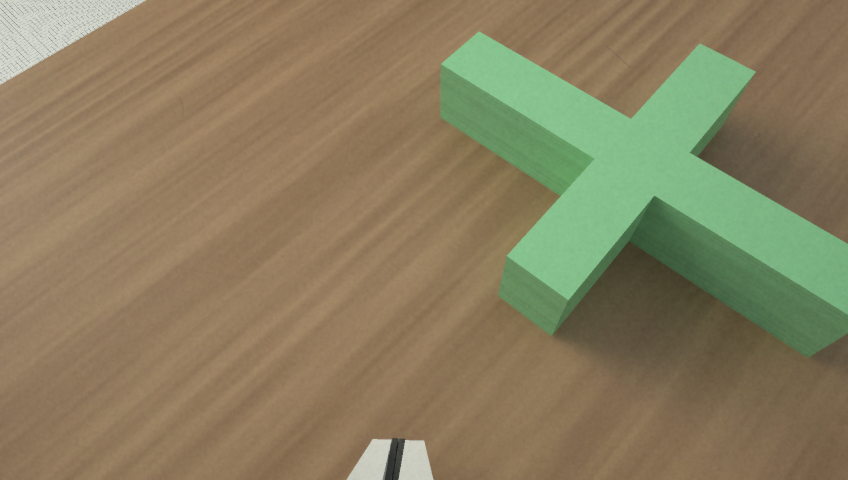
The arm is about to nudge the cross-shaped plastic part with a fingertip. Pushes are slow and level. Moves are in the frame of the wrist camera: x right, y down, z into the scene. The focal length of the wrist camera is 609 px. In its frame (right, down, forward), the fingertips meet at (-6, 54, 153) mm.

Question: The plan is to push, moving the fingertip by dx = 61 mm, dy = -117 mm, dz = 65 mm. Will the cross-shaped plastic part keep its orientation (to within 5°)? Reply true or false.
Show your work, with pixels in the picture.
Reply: The push goes from (398, 453) to (577, 63).
In the picture, it goes mostly up.
The center of mass is at (629, 181). Projected to the push's height, it's at (626, 189).
The push's line passes left of the center of mass.
Pushing up, left of the center of mass, turns it clockwise.
Answer: false
